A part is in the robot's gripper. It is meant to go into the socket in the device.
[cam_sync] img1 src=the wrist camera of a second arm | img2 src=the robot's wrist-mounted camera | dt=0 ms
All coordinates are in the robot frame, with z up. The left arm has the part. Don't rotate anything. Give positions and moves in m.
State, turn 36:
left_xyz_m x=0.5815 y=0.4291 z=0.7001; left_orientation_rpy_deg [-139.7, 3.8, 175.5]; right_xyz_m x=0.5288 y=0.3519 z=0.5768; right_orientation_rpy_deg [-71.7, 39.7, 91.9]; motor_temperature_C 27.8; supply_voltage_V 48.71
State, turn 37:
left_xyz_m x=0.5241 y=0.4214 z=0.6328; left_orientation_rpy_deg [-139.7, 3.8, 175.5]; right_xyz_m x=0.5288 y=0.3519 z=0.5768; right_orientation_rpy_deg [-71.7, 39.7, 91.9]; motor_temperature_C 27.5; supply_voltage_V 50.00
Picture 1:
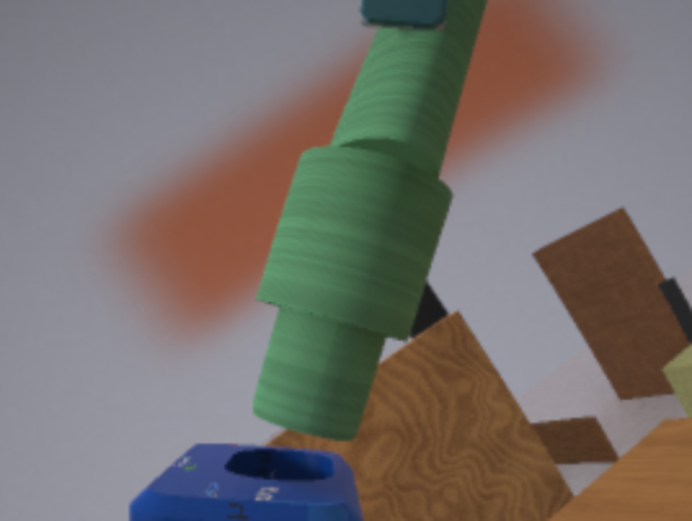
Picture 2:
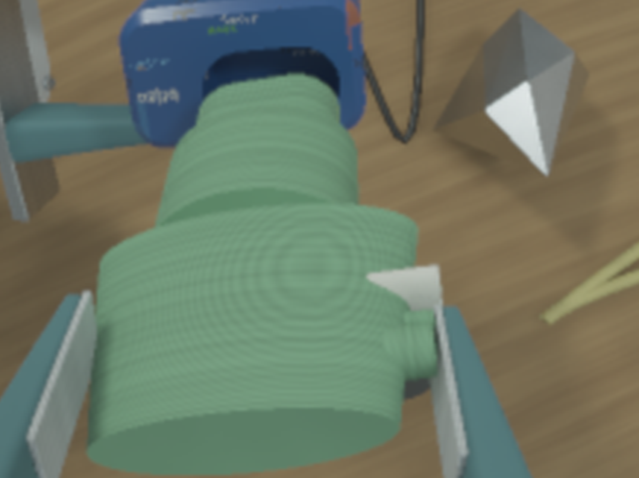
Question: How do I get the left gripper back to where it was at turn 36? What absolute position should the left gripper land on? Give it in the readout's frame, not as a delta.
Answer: x=0.5815 y=0.4291 z=0.7001
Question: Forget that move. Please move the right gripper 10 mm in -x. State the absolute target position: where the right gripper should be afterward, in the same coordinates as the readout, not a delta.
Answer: x=0.5188 y=0.3519 z=0.5768
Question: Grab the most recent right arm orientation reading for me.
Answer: [-71.7, 39.7, 91.9]
